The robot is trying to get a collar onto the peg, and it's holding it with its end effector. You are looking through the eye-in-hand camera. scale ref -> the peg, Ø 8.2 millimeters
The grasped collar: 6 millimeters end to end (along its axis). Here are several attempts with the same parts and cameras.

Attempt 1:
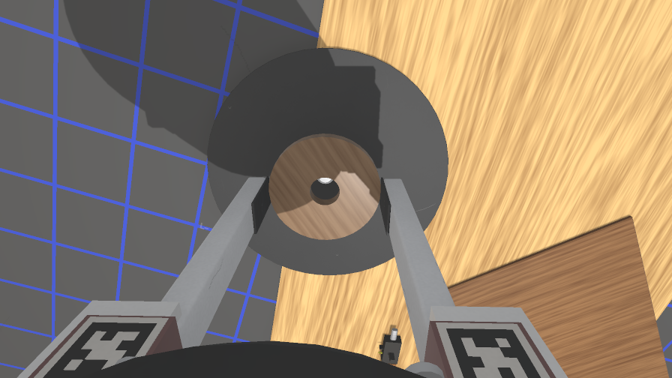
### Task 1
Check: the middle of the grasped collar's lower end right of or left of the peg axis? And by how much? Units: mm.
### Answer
Right, 1 mm

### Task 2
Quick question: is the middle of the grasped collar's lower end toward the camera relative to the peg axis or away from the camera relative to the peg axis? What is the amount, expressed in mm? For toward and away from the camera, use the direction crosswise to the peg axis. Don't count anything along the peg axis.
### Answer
Away, 3 mm
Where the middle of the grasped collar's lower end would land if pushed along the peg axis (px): (325, 182)
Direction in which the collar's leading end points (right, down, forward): [0.01, -0.39, 0.92]
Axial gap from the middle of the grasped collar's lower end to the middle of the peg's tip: 4 mm

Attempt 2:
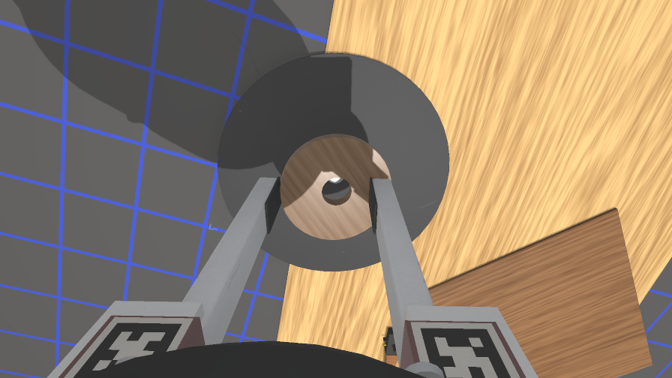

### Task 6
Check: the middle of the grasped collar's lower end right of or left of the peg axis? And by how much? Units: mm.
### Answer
Left, 1 mm

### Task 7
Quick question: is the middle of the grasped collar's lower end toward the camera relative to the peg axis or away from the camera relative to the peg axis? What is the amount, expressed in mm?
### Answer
Away, 1 mm
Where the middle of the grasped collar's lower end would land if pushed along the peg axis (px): (334, 177)
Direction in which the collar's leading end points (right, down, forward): [-0.12, -0.39, 0.91]
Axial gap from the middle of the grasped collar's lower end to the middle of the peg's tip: 11 mm

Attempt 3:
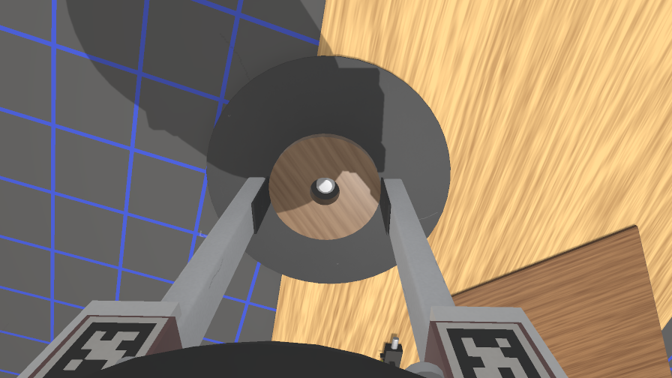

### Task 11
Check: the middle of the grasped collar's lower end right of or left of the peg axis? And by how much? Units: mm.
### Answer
0 mm

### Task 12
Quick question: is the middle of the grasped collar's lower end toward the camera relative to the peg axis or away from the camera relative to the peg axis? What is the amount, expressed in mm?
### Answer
0 mm
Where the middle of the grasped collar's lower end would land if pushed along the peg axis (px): (325, 186)
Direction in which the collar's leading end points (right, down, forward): [0.02, -0.39, 0.92]
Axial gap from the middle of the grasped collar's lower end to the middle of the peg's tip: 0 mm

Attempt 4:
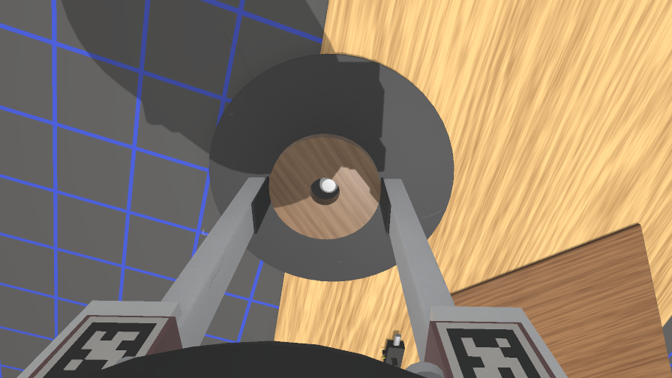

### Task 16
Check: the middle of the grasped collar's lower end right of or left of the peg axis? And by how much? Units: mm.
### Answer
Left, 1 mm

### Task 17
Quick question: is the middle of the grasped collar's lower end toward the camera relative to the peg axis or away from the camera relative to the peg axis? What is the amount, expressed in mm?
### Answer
0 mm
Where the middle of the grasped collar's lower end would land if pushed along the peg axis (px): (325, 186)
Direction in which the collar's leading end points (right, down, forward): [0.02, -0.40, 0.91]
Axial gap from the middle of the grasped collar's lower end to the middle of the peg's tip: 0 mm

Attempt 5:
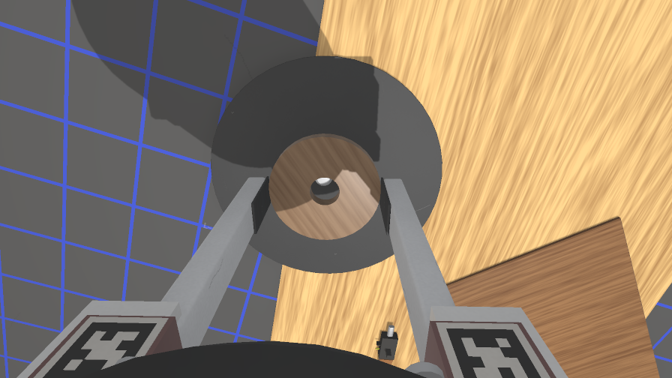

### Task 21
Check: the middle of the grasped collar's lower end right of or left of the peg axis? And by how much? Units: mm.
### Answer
Right, 1 mm

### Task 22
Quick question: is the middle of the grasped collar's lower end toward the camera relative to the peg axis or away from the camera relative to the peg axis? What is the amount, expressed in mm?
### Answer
Toward, 1 mm
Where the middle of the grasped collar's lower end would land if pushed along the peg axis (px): (326, 177)
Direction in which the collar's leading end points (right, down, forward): [0.02, -0.39, 0.92]
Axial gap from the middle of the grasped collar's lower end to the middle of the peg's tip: 10 mm
